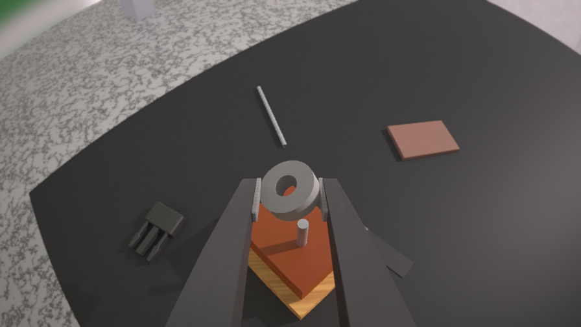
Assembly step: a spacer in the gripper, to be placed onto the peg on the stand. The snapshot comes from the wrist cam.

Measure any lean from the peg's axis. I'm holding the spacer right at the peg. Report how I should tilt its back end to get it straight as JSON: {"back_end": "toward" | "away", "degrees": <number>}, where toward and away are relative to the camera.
{"back_end": "away", "degrees": 4}

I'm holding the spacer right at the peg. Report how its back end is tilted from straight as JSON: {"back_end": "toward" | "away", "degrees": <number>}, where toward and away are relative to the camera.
{"back_end": "toward", "degrees": 4}

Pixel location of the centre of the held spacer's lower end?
[293, 195]

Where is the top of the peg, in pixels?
[303, 223]

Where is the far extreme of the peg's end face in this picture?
[303, 218]

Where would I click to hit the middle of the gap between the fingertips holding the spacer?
[289, 182]

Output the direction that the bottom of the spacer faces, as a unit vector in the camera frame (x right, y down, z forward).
[0.38, 0.54, 0.75]

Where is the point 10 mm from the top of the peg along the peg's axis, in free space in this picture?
[303, 216]

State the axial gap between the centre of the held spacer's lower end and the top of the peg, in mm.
33

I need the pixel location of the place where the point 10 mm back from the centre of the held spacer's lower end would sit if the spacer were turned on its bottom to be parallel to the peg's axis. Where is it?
[293, 184]

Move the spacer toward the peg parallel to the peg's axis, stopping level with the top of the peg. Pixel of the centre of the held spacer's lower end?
[293, 224]
